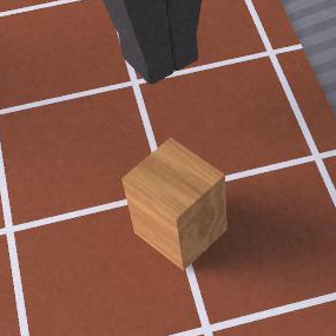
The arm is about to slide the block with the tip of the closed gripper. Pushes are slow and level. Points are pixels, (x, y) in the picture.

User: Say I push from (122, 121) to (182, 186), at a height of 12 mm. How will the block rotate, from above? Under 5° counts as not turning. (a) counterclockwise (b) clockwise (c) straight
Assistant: b
